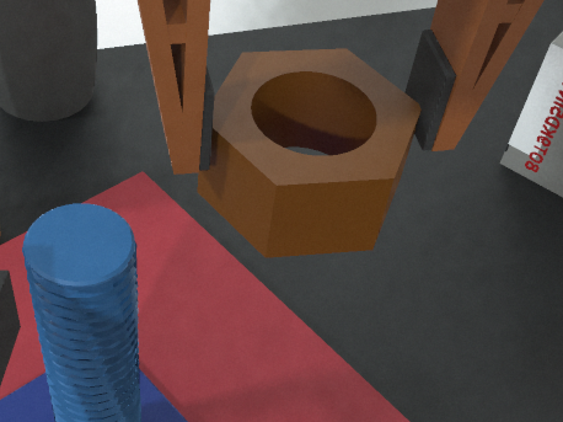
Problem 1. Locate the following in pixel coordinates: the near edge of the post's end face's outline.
(73, 281)
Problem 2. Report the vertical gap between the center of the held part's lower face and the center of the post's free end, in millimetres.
6.1 mm
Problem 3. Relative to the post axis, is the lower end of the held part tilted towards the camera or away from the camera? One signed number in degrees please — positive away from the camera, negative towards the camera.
0.0
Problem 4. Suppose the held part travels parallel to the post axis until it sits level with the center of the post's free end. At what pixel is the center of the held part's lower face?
(295, 211)
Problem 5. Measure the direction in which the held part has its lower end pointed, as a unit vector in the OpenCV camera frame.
[-0.07, 0.59, 0.80]
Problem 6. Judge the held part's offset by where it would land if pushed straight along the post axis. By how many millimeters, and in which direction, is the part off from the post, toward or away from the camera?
10.0 mm away from the camera
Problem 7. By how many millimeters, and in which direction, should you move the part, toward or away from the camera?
10.0 mm toward the camera
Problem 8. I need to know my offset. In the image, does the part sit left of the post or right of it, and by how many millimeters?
Right of it, 38.3 mm
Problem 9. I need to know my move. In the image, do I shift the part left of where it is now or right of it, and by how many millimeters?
Left of it, 38.3 mm
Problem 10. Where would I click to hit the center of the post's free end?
(79, 241)
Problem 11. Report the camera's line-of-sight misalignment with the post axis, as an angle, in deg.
41.8°
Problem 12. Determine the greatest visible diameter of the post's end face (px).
105 px
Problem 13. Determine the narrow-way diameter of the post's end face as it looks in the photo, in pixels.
77 px
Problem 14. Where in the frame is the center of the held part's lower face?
(300, 187)
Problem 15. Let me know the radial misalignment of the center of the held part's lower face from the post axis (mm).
39.6 mm
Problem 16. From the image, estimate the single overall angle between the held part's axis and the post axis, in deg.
0.0°
